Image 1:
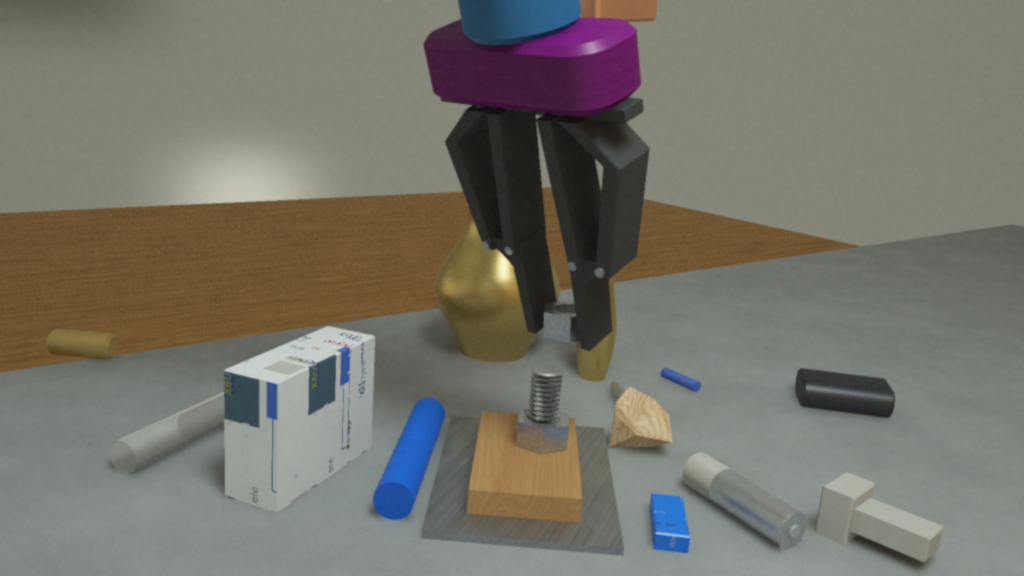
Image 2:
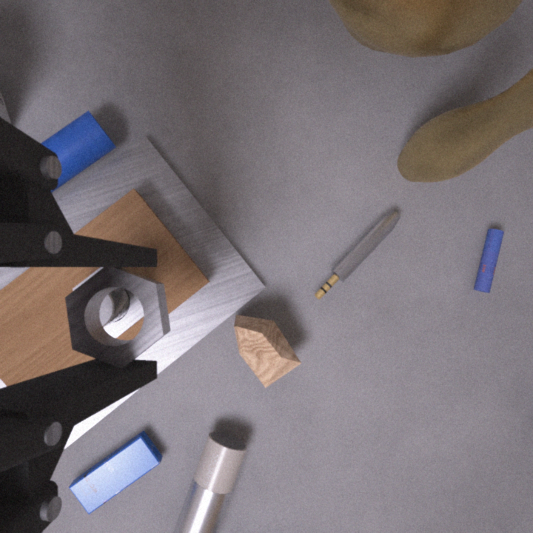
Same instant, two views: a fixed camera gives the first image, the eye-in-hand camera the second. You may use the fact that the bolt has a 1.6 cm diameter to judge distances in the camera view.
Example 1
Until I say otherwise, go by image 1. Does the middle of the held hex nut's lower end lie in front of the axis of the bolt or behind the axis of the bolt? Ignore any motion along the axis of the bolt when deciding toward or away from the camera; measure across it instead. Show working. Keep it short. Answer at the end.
Image 1: leading end at [568, 334], bolt at [547, 369]
Image 2: leading end at [126, 313], bolt at [90, 308]
Let g be the gap along the axis, d the offset away from image 1's camera, and s the offset to the right in image 1
s ≈ 9.1 mm
In image 1 it looks 18.7 mm out along the axis: 0.94 g + 0.33 d = 18.7
In image 2 it looks -9.3 mm out along the axis: 0.27 g - 0.92 d - 0.3 s = -9.3
Solving: g = 15.8 mm, d = 11.8 mm
So: behind
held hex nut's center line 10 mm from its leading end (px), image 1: [569, 315]
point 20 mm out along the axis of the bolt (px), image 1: [550, 331]
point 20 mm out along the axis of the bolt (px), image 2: [72, 313]
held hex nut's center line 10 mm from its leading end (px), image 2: [117, 315]
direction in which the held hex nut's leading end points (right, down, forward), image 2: [-0.04, 0.04, 1.00]
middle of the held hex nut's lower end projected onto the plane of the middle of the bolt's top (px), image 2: [135, 308]
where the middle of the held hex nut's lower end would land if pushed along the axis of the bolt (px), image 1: [566, 363]

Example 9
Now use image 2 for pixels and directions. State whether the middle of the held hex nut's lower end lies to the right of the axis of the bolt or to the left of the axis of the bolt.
right

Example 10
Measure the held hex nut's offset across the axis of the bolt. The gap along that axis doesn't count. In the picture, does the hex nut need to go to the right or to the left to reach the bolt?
It needs to go to the left.
